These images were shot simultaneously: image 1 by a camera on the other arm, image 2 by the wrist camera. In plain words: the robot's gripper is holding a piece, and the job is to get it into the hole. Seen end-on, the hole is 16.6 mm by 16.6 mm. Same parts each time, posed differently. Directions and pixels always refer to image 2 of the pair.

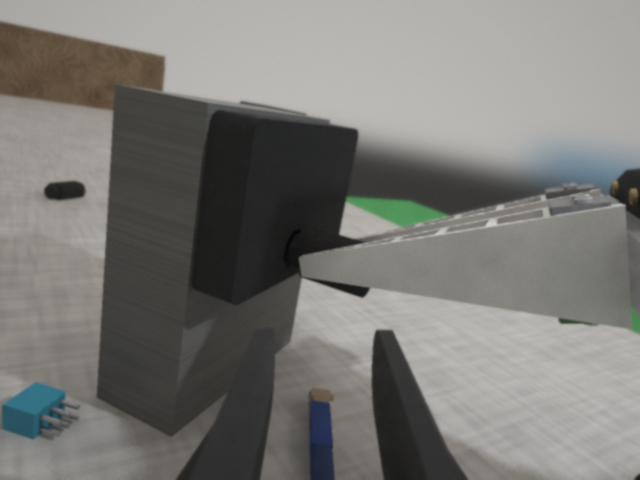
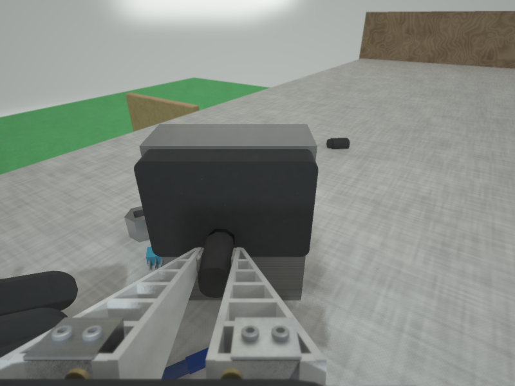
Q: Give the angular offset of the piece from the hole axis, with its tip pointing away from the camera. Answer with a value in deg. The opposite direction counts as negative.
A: 0

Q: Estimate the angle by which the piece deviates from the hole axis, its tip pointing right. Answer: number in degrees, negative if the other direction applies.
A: 0

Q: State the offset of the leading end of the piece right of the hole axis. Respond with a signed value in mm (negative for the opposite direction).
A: 0.0

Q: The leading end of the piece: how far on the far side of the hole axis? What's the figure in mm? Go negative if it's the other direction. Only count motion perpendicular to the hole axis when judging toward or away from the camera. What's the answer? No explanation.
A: 0.0
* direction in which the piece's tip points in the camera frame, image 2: [0.00, -0.50, 0.86]
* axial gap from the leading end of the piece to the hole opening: 1.1 mm

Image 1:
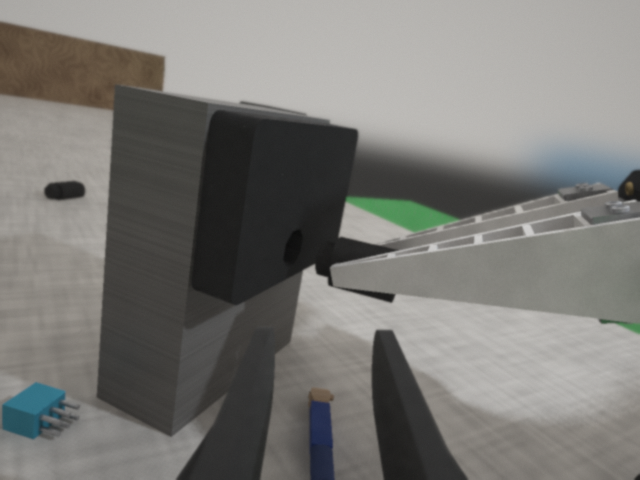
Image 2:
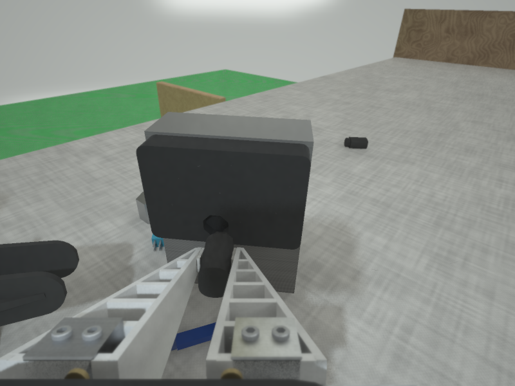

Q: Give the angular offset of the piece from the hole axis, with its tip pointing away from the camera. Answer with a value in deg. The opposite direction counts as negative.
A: 3

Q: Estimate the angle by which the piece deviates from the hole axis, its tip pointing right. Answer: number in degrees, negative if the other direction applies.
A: -5

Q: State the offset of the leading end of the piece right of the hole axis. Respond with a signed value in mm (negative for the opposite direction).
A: 6.1

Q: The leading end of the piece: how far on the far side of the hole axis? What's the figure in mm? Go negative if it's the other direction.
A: 0.6
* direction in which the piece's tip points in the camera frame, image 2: [0.00, -0.50, 0.86]
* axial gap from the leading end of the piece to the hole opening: 11.2 mm

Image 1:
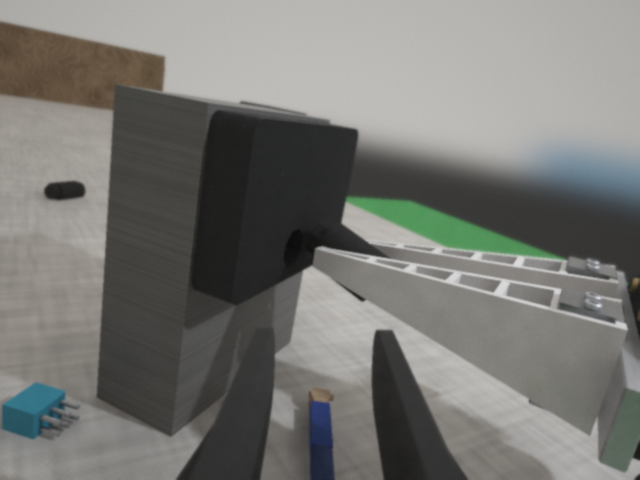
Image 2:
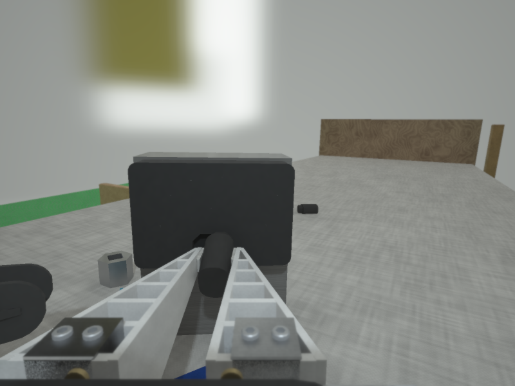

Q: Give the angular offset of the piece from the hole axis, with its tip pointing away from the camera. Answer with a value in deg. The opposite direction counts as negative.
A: -19

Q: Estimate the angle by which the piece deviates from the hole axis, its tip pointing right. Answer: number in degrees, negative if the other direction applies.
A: 3

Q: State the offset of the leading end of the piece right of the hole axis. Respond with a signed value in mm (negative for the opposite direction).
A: 9.2

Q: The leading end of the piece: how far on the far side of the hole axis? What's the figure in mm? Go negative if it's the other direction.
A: -6.8
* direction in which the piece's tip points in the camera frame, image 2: [0.00, -0.50, 0.86]
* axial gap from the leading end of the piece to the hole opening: 4.9 mm

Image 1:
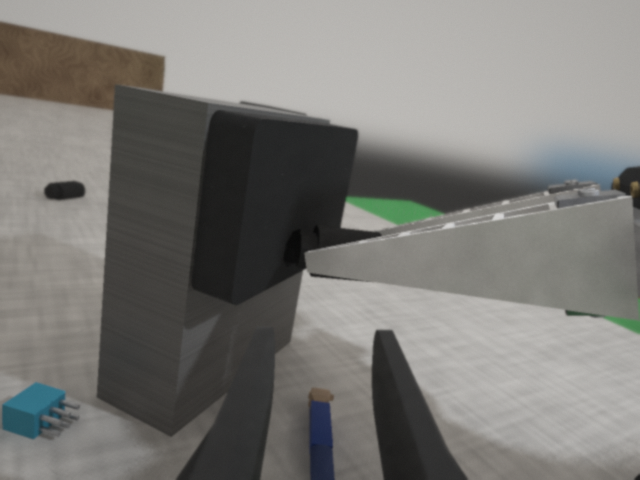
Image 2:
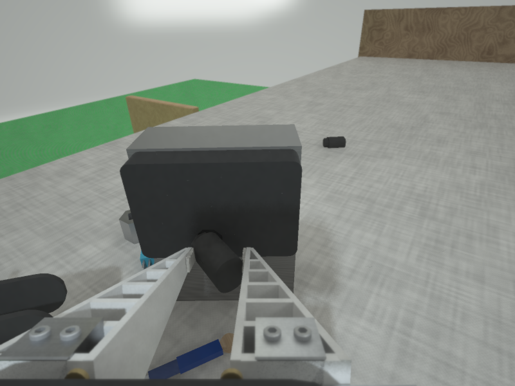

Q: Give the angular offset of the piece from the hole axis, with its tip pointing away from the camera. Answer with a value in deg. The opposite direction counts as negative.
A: 12

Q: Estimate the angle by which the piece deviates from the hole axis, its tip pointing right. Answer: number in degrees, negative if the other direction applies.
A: -33

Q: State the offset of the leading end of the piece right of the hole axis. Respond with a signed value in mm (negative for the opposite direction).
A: -4.1

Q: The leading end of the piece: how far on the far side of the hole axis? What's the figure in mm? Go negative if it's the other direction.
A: -0.2
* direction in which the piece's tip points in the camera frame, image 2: [-0.57, -0.39, 0.72]
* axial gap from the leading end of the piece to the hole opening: 4.1 mm
